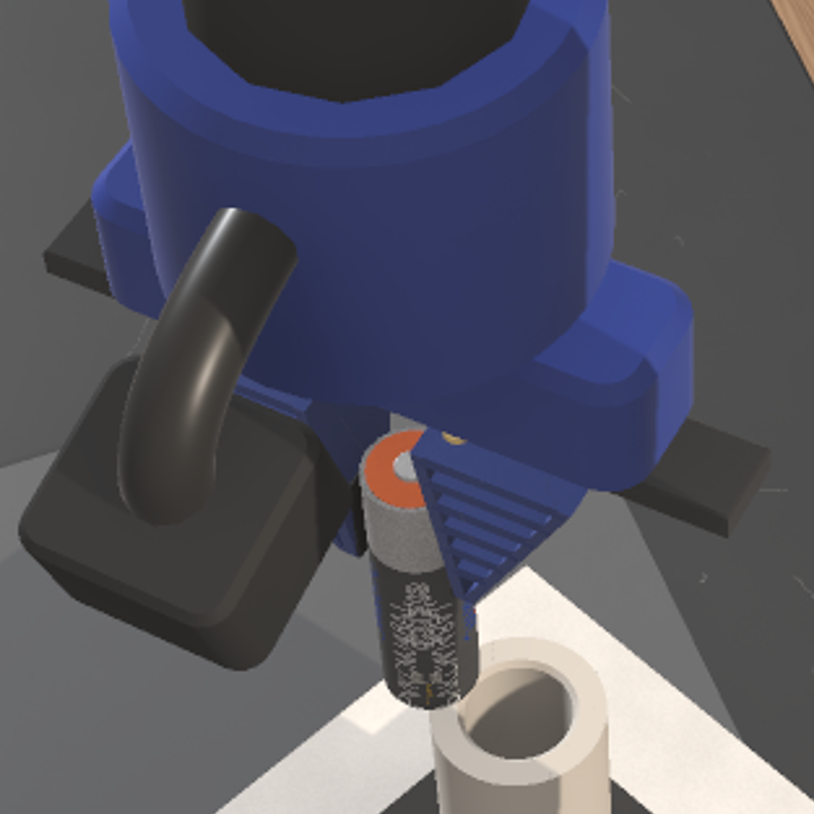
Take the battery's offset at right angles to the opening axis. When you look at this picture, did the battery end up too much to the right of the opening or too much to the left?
left
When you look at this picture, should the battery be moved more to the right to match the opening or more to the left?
right
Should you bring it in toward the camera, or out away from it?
In toward the camera
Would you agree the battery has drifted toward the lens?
No
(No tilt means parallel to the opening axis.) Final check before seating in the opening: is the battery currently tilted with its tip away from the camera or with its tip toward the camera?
It is tilted with its tip 2° away from the camera.
